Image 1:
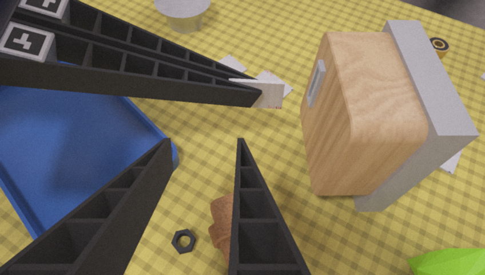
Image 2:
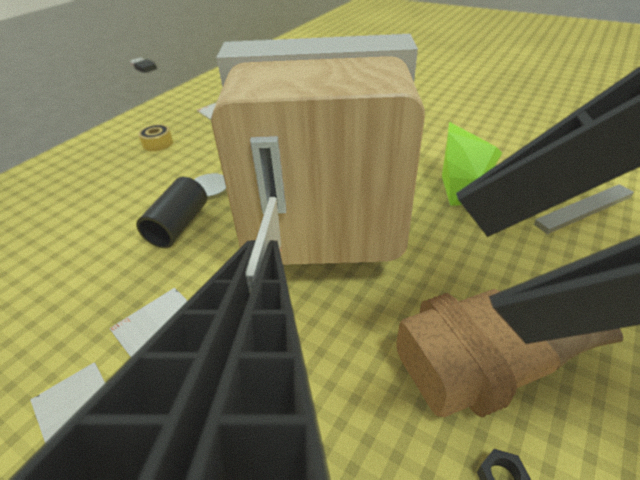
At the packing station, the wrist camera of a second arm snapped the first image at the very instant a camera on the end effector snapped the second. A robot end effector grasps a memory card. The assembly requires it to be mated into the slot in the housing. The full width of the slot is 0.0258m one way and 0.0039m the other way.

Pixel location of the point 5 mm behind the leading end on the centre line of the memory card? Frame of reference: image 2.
[273, 235]

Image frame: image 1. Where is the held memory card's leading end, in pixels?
[283, 96]

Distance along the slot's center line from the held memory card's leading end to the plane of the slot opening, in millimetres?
16.9 mm

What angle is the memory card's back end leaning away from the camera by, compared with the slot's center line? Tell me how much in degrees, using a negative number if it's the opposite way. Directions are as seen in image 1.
7.5

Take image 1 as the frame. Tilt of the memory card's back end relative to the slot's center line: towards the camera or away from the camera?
away

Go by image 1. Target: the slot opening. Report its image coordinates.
[312, 84]

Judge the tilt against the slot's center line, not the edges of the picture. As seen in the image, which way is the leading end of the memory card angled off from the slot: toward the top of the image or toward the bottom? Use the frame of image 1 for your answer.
bottom

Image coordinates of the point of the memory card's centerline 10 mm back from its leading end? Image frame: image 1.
[266, 95]

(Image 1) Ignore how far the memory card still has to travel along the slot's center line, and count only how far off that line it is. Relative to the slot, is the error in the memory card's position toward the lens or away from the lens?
Away from the lens

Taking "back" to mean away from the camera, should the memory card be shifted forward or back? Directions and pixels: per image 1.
forward

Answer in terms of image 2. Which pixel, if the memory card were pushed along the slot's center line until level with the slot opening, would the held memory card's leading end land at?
[279, 194]

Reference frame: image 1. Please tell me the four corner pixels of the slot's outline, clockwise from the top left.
[317, 66], [318, 71], [308, 101], [307, 96]

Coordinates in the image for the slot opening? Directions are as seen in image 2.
[269, 180]

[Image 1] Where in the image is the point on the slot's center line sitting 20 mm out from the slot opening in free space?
[279, 84]

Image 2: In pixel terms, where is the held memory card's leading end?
[276, 224]

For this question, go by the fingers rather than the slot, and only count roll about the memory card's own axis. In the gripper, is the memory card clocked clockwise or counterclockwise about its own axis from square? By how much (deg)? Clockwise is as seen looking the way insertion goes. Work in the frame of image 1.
0.2° counterclockwise

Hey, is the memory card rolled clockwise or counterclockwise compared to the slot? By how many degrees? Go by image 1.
2.4° clockwise

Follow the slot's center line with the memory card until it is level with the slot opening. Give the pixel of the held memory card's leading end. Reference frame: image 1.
[311, 96]

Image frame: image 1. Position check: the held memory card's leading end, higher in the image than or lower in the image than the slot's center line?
lower

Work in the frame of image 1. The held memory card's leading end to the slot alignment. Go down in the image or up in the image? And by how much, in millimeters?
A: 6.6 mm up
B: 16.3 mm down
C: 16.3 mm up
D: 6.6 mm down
A

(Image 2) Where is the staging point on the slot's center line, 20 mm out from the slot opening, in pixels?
[263, 215]

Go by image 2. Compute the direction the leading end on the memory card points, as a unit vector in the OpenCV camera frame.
[0.12, -0.72, 0.68]
